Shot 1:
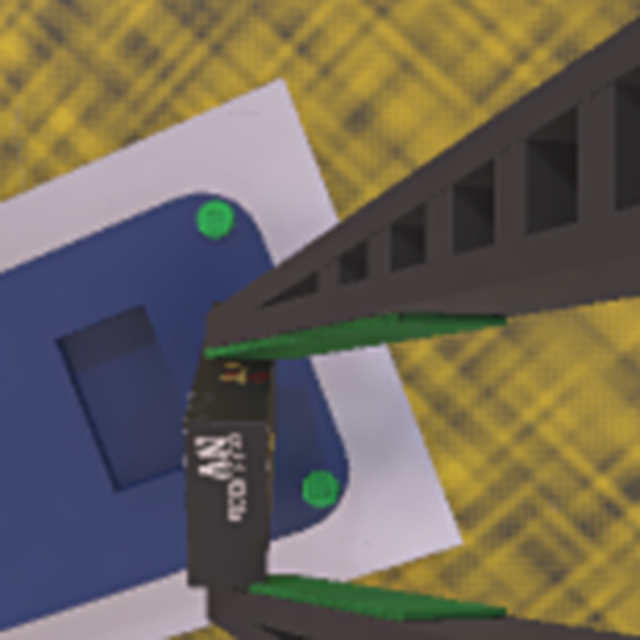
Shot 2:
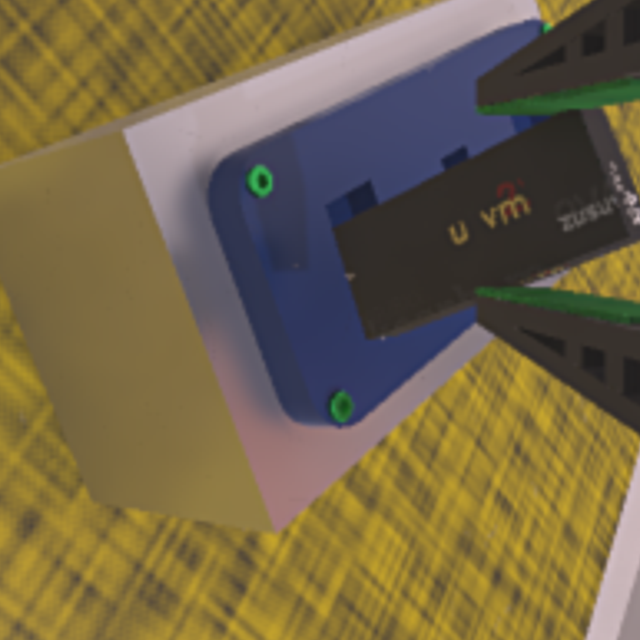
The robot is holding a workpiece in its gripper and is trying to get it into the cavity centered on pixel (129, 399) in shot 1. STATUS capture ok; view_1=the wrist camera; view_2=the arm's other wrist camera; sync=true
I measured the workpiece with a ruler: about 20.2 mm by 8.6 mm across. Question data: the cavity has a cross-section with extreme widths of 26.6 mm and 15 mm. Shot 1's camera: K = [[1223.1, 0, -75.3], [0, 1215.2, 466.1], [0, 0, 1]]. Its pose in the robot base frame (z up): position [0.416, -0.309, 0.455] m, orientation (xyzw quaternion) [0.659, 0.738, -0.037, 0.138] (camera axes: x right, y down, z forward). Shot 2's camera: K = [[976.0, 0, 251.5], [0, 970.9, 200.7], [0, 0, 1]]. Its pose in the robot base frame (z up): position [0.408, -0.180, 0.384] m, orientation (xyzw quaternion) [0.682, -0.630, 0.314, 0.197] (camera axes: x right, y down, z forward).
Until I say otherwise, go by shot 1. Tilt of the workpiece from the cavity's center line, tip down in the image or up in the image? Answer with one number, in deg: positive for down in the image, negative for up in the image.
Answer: -15

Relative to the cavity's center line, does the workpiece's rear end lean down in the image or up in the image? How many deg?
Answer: 15° down

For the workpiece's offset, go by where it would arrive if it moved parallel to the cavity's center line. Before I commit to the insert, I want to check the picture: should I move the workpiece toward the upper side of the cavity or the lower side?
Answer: Move it toward the lower side in the picture.

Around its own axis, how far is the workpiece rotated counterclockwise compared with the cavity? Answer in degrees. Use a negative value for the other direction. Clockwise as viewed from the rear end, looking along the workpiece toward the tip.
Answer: -21

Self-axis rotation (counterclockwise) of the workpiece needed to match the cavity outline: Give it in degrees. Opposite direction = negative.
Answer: 21

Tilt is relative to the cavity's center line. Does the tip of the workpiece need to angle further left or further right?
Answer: Further left

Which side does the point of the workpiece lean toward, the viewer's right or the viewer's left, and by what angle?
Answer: The viewer's right, 2°

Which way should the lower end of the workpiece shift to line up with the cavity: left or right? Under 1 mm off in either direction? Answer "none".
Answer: Left

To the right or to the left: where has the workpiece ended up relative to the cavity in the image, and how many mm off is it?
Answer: To the right, 17.5 mm
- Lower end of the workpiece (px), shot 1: [244, 368]
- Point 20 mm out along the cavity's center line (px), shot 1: [116, 410]
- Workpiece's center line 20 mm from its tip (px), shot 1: [238, 416]
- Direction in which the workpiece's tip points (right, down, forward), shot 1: [0.27, -0.38, 0.88]
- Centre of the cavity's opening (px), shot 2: [370, 255]
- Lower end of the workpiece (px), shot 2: [363, 282]
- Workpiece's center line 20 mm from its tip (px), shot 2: [455, 241]
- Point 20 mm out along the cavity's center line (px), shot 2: [454, 245]
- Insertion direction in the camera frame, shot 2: [-0.68, 0.13, 0.72]
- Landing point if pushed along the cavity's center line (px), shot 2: [310, 287]
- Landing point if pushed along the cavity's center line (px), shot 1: [245, 364]
